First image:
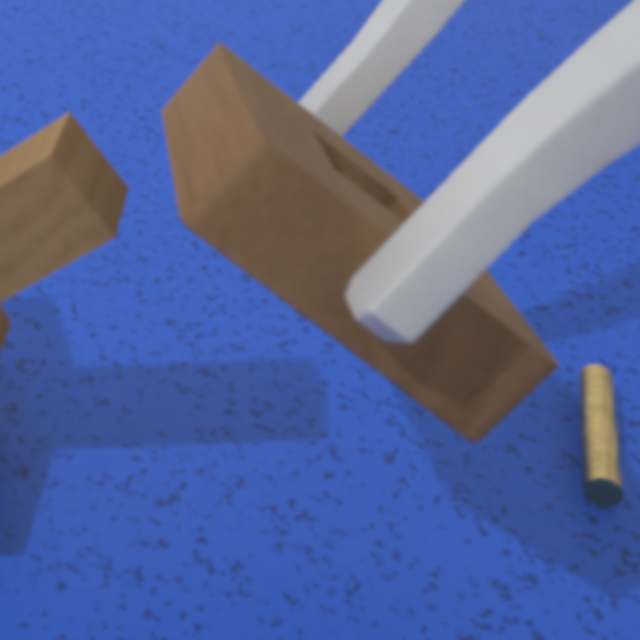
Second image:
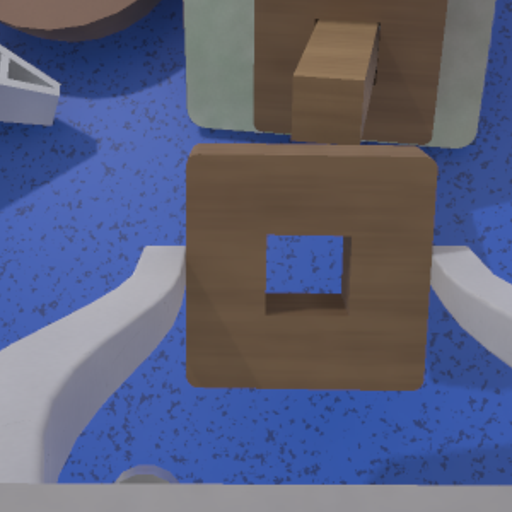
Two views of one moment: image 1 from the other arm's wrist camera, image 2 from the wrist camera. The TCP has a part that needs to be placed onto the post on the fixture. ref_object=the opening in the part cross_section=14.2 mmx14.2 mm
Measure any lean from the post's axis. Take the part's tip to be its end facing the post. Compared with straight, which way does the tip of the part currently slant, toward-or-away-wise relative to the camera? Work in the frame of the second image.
Away from the camera

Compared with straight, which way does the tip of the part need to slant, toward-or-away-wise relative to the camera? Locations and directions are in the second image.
Toward the camera

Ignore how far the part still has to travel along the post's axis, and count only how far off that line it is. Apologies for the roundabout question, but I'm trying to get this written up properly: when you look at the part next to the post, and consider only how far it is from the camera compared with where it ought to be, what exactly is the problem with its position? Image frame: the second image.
It's too far from the camera

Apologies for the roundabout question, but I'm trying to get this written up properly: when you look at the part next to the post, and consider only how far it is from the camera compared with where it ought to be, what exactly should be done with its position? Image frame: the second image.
Move it closer to the camera

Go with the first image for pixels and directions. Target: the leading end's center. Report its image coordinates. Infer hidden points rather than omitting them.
[299, 257]

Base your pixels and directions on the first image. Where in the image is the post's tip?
[92, 172]

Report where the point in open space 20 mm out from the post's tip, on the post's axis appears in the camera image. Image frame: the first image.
[227, 91]

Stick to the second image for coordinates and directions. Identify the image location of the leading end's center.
[303, 256]

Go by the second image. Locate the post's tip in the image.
[326, 111]

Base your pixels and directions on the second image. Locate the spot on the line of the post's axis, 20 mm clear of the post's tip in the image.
[312, 156]

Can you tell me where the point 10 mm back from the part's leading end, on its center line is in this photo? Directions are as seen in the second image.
[307, 272]

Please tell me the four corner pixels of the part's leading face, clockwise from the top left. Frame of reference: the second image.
[190, 142], [423, 145], [410, 363], [190, 359]

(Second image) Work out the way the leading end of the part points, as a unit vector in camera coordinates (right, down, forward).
[0.01, -0.23, 0.97]

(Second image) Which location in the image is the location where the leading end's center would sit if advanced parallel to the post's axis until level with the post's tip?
[314, 216]

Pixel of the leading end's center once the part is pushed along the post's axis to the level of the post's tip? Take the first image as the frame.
[194, 311]

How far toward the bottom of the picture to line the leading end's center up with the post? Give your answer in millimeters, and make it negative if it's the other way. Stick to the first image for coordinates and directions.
-21
